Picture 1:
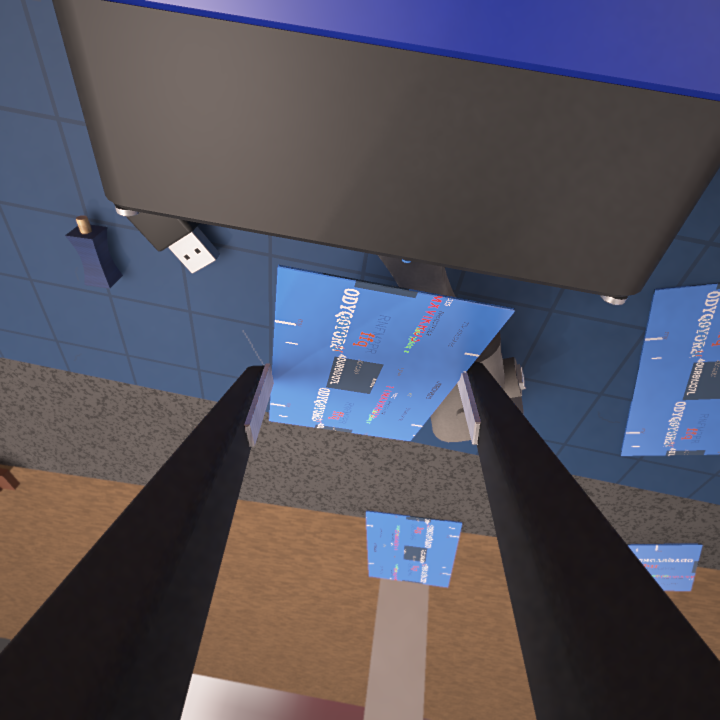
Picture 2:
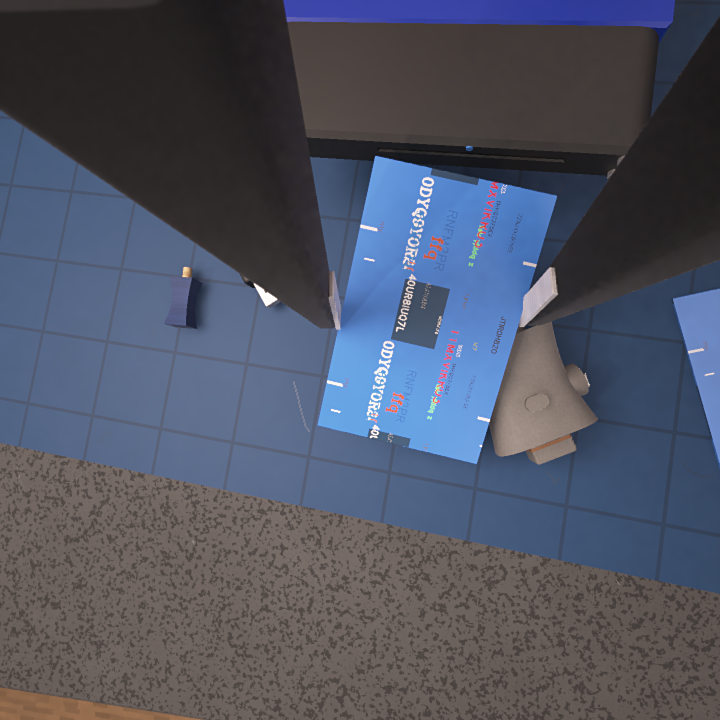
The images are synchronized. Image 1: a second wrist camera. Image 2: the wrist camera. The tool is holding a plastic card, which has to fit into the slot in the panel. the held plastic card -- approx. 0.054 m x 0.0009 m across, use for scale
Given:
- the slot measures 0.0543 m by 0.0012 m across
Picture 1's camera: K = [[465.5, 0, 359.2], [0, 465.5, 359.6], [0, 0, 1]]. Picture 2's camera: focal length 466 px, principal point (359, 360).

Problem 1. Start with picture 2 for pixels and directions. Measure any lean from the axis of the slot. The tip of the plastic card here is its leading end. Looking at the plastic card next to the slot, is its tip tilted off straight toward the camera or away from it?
Its tip is tilted off toward the camera.

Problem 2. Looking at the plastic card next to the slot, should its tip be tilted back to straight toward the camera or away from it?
Its tip should be tilted back away from the camera.

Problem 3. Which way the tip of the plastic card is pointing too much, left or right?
It points too much to the right.

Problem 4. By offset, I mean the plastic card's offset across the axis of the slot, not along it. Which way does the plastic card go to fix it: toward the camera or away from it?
Away from the camera, 3.0 mm.
